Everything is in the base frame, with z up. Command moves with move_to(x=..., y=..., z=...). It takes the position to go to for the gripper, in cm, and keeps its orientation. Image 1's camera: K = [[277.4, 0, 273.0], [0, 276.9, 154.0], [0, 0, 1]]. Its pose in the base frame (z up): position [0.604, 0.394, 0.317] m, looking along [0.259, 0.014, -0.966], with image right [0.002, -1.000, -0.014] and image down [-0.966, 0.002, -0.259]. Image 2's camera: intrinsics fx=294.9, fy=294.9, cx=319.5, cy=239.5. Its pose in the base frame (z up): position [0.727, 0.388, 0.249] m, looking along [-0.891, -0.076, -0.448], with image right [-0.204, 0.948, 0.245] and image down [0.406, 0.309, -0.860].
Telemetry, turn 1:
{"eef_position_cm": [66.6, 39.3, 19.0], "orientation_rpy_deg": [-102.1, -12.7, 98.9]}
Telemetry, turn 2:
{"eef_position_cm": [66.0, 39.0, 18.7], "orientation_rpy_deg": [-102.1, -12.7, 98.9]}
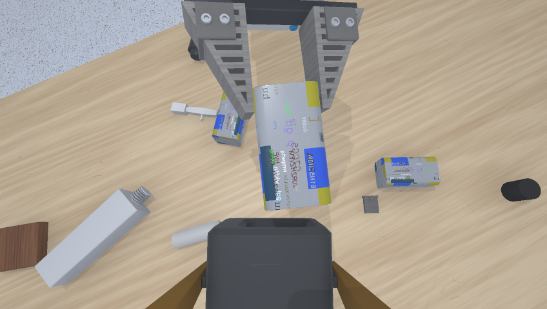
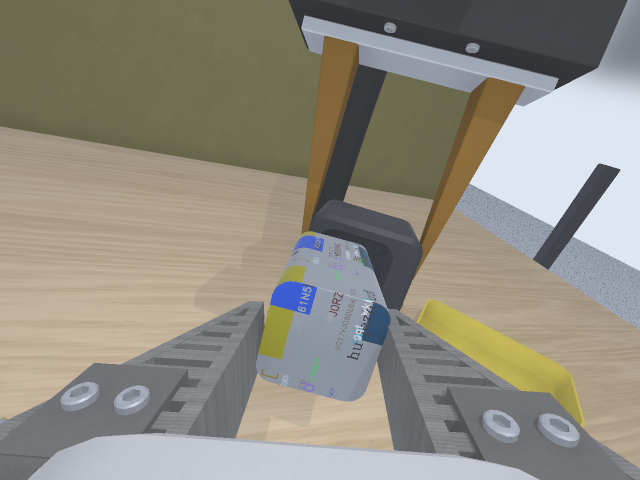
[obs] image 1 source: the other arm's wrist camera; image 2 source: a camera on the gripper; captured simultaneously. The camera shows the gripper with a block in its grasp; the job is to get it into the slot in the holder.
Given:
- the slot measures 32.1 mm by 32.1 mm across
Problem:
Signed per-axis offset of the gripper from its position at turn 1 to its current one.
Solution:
[-0.6, -0.3, -0.3]
